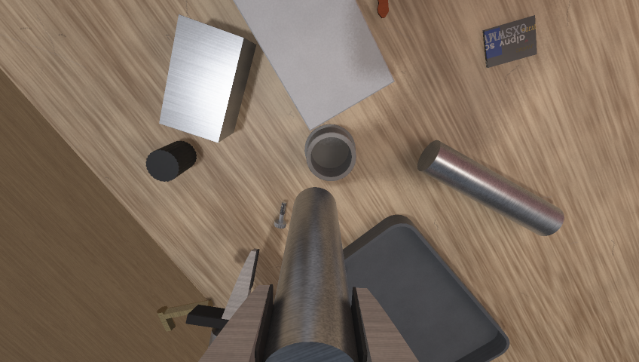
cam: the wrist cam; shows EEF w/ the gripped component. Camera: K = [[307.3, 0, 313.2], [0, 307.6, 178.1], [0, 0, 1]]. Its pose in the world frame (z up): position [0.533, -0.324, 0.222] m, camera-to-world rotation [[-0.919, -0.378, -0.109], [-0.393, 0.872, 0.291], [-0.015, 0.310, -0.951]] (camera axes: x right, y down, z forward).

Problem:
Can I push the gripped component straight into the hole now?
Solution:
Not yet. Move the gripped component 11.4 mm right and 19.0 mm to the near side. Then push it straight in.
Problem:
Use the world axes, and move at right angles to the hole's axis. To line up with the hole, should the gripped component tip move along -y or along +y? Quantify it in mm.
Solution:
-y, 22.1 mm
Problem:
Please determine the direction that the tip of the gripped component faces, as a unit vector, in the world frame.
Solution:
[0.00, 0.00, -1.00]
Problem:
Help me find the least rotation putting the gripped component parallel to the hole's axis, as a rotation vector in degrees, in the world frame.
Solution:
[0, 0, 0]
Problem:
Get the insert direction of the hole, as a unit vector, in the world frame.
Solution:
[0.00, 0.00, -1.00]
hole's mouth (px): [331, 157]
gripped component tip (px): [315, 207]
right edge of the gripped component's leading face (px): [336, 206]
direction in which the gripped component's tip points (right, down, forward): [0.02, -0.31, 0.95]
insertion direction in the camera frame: [0.02, -0.31, 0.95]
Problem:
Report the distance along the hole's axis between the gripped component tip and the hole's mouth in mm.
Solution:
Hard to tell from nearly end-on: probably 29 to 50 mm. A look from the side would help.
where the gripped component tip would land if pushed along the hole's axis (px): [315, 185]
